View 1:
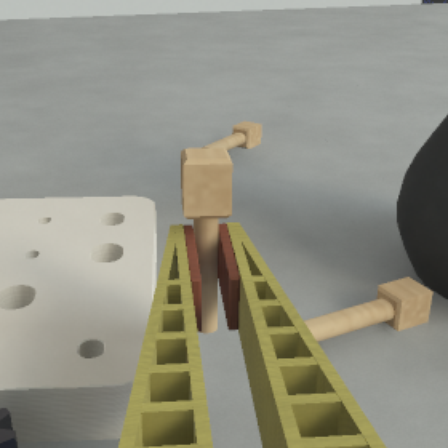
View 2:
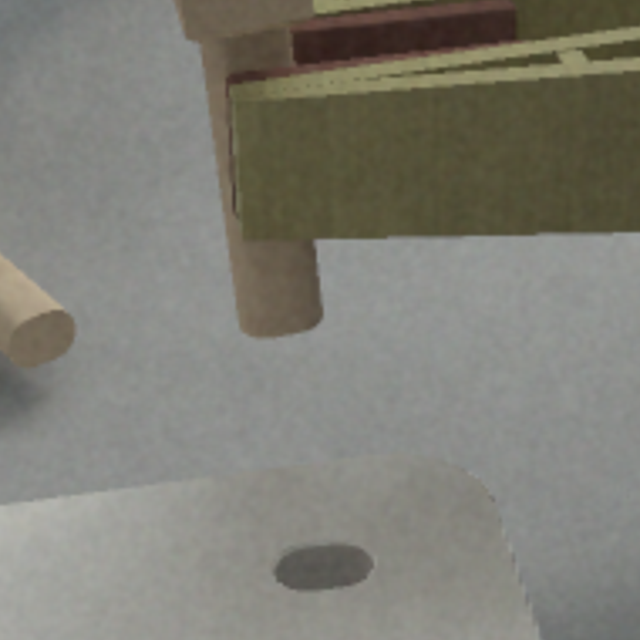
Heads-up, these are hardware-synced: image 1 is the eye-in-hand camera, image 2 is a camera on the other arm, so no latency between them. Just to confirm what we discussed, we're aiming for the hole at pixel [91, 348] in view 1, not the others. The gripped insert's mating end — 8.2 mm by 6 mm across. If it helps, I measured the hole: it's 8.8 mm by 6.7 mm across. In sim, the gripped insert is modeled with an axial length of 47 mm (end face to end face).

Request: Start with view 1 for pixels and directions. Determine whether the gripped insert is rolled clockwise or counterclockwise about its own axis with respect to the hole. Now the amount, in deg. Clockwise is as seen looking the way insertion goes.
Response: Counterclockwise, 2°

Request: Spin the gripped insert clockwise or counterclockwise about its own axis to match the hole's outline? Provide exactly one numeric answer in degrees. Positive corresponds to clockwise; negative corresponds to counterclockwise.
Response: +2
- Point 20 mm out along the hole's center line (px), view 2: (309, 374)
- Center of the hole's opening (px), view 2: (323, 564)
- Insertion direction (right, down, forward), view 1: [0.00, 0.90, 0.44]

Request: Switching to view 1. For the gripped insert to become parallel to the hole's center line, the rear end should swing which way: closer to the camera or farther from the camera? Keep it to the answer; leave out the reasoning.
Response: Closer

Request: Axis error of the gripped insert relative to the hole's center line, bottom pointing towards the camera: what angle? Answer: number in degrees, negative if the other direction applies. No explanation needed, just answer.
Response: +2
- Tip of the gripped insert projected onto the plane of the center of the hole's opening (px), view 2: (286, 378)
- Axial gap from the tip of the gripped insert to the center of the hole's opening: 6.6 mm
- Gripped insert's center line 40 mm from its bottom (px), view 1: (205, 180)

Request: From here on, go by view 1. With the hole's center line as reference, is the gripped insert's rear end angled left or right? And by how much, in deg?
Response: 0°
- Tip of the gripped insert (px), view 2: (281, 319)
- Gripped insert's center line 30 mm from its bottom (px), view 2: (244, 30)
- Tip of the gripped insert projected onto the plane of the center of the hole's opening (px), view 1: (205, 346)
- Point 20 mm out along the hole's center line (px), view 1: (85, 282)
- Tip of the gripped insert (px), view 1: (205, 325)
